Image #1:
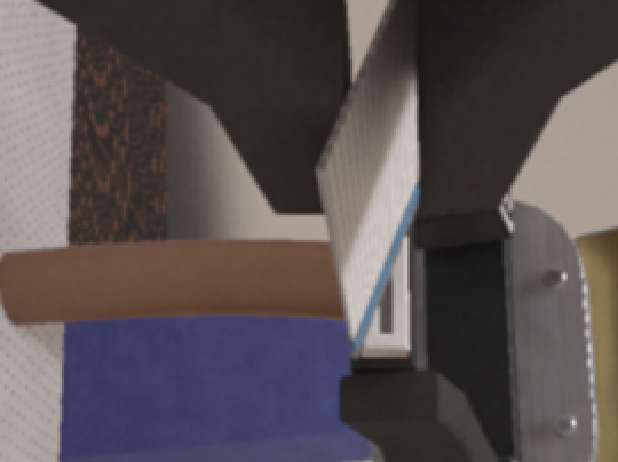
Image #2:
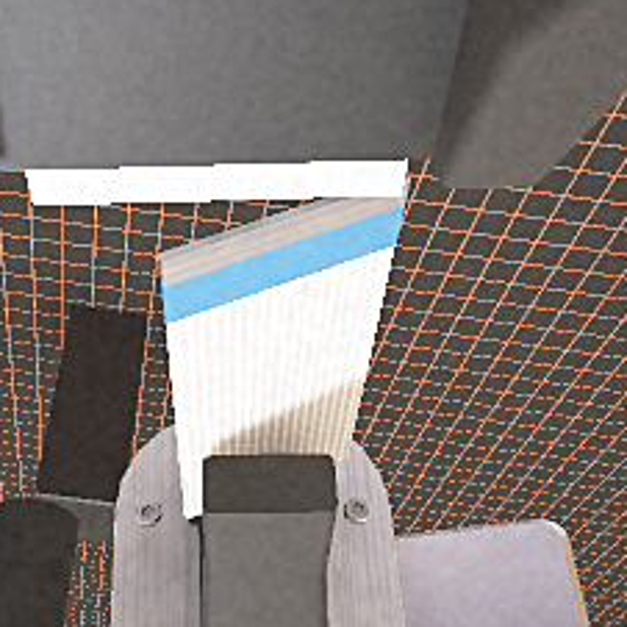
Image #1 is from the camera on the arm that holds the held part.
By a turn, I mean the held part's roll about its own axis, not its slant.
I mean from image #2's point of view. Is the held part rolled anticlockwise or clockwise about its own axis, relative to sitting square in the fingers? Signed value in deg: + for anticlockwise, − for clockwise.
21
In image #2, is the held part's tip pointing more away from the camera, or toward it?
Toward
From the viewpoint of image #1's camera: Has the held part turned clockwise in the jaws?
Yes
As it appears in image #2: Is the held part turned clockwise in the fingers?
No
